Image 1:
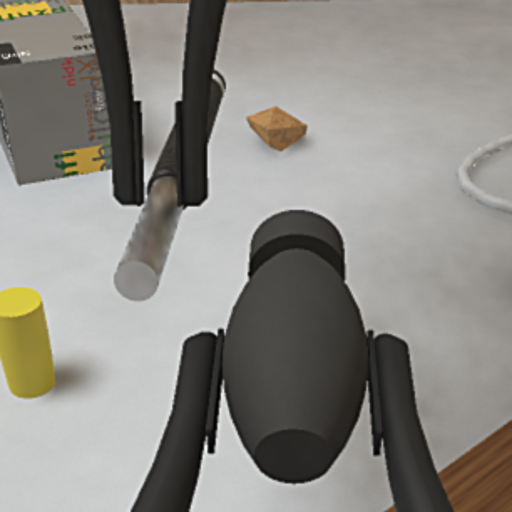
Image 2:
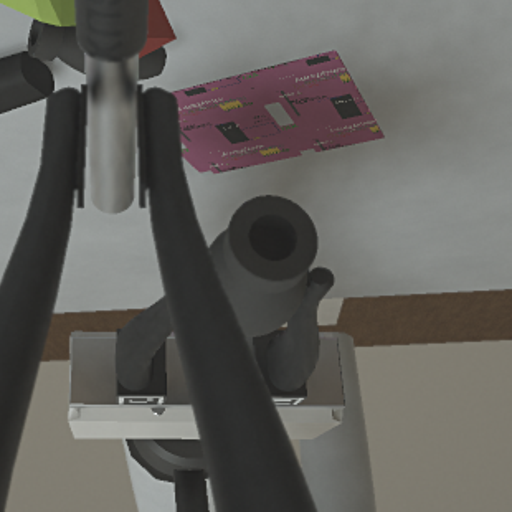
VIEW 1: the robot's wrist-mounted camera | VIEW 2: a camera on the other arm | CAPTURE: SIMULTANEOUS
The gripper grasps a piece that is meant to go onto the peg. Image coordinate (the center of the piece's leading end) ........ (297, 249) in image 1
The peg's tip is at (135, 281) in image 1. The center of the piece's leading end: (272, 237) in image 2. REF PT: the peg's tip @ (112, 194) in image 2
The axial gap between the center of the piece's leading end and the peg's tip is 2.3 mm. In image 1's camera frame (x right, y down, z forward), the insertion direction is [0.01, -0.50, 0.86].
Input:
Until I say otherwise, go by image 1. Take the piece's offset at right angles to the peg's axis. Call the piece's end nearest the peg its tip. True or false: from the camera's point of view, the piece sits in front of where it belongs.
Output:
True
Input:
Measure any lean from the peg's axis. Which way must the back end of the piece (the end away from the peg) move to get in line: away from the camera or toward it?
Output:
Toward it
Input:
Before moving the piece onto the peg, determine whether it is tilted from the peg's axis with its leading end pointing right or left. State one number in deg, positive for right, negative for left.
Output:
-2
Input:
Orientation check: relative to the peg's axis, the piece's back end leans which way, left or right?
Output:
right
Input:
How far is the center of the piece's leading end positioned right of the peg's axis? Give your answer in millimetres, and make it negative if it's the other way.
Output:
30.3
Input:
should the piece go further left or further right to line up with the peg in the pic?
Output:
further left
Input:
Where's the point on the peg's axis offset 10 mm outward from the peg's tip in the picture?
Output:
(127, 304)
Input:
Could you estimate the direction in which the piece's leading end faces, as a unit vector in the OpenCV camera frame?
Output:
[0.01, -0.64, 0.77]
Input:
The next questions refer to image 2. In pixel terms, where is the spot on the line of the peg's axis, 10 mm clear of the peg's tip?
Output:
(112, 218)
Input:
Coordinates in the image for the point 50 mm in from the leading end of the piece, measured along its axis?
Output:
(241, 298)
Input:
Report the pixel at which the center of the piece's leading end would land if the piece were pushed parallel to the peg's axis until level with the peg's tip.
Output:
(274, 231)
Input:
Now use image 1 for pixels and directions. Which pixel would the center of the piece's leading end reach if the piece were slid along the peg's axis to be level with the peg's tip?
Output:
(297, 244)
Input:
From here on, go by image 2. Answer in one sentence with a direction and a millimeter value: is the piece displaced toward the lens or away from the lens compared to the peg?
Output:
It is displaced 2.7 mm toward the lens.
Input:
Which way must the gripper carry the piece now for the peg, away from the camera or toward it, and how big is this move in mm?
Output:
Away from the camera, 2.7 mm.
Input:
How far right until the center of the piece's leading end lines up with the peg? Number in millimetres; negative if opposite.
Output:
-33.9
